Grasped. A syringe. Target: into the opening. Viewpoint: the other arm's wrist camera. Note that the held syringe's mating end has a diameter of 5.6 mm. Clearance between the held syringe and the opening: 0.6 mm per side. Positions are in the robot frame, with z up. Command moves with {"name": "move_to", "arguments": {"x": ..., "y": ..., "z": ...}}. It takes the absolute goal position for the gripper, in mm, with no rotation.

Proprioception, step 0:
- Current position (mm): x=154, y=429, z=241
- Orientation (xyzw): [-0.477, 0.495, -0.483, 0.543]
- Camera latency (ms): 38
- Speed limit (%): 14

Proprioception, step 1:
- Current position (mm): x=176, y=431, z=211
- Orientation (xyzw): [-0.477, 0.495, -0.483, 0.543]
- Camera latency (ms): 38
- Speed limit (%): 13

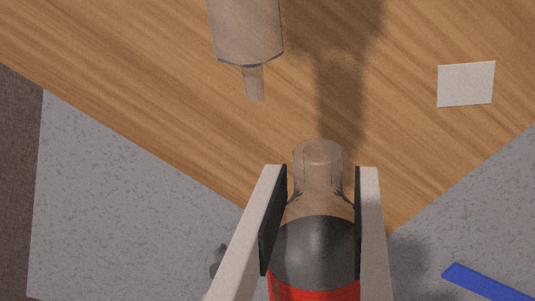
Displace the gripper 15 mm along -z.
{"name": "move_to", "arguments": {"x": 176, "y": 431, "z": 196}}

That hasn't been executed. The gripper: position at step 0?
x=154, y=429, z=241
